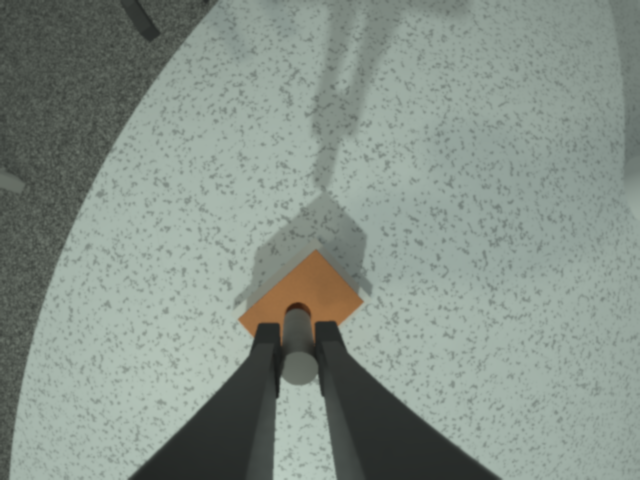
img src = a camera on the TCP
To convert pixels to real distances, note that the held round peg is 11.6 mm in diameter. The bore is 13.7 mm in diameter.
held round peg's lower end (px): (297, 321)
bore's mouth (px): (298, 315)
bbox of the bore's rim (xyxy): [284, 302, 311, 328]
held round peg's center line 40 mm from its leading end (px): (298, 362)
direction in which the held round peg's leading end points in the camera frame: [-0.08, -0.08, 0.99]
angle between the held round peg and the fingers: 0 degrees
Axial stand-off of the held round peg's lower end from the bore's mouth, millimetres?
Unclear from nearly end-on: probably 19 to 37 mm. A side view would help.
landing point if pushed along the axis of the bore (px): (298, 314)
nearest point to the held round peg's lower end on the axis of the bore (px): (296, 323)
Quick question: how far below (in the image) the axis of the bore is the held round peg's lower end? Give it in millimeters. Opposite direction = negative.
-0.5
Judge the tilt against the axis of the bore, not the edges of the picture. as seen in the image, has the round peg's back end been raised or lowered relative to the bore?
it's been lowered.
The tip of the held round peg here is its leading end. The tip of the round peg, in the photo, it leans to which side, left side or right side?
left
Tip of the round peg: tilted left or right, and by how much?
Left by 2°
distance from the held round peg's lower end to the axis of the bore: 0.5 mm
